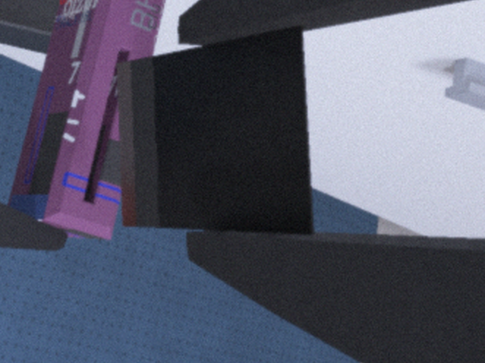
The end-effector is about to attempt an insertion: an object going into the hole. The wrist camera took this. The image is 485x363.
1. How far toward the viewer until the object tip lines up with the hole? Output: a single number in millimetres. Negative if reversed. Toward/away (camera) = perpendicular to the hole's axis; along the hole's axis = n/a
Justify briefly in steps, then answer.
Tip at (121, 144), hole at (107, 123)
Gap along the axis ≈ 9.4 mm
Pushed straight in, it lands at (90, 146)
Its miss has a component of 19.5 px toward the viewer
Scale that way ≈ 5.32 px/mm
Offset = 19.5 / 5.32 = 3.7 mm
Answer: -3.7
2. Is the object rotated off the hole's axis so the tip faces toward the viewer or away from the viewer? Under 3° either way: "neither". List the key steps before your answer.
If it were straight, the object would be seen about 32° from end-on
It's seen about 32° from end-on
Its rear end leans 32 - 32 = 0°
Answer: neither
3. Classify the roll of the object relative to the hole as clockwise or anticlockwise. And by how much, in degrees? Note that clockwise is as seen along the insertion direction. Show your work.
Across its tip, its midline runs from (118, 66) to (124, 223)
Matched to the hole, that would run from (138, 70) to (103, 221)
So it's rolled about 18° anticlockwise
Answer: anticlockwise, 18°
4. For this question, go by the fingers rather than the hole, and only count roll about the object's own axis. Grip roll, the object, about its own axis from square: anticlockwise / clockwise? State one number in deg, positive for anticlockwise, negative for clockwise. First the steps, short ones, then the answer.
Across its tip, its midline runs from (118, 66) to (124, 223)
Square in the fingers, that would run from (118, 66) to (124, 223)
So it's rolled about 0°
Answer: 0
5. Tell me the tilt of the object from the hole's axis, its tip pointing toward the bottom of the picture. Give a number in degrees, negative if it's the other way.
0
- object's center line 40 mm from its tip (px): (295, 129)
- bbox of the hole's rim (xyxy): [84, 46, 130, 203]
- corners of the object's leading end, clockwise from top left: (116, 65), (120, 66), (125, 223), (122, 223)
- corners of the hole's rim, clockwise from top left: (120, 46), (130, 50), (94, 203), (84, 200)
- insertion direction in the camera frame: [-0.50, 0.11, 0.86]
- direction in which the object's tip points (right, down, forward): [-0.50, 0.11, 0.86]
